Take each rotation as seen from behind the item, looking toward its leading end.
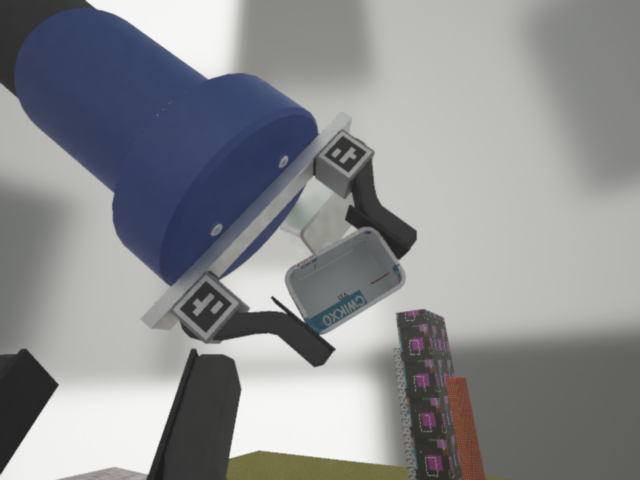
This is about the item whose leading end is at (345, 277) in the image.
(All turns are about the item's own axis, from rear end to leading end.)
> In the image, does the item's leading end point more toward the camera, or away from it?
Toward

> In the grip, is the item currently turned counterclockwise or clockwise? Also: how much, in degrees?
20.9 deg counterclockwise
